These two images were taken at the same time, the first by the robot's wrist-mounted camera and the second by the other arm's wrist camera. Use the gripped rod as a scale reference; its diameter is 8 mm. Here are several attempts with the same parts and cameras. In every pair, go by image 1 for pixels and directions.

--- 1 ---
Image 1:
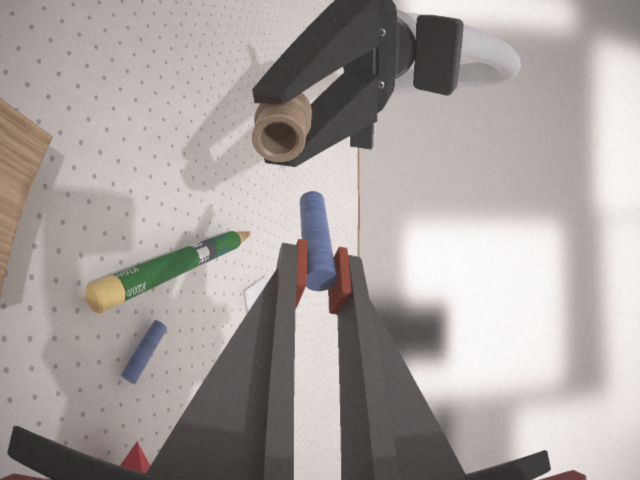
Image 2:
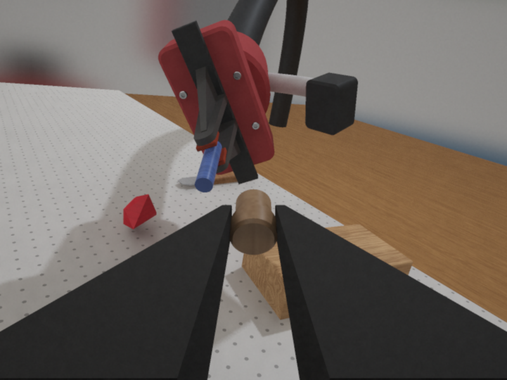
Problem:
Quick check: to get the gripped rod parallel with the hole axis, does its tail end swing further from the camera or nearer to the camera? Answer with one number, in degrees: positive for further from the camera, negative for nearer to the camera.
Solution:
3
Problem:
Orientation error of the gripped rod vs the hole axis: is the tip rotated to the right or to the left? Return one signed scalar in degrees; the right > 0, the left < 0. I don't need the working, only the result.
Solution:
-3

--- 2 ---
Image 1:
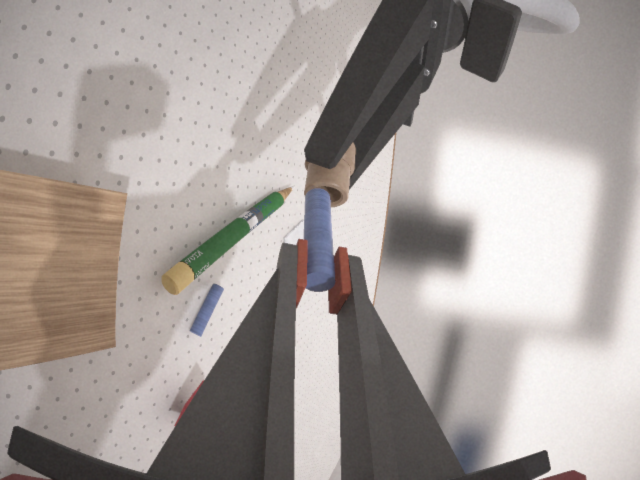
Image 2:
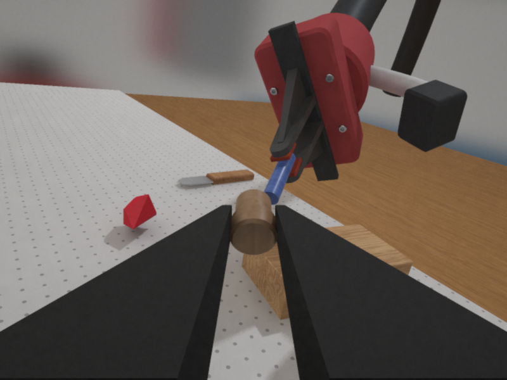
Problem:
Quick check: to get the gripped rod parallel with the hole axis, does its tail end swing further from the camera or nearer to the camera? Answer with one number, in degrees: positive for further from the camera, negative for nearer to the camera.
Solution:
20
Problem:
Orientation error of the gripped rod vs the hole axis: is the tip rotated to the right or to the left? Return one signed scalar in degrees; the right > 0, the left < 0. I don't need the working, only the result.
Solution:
-5
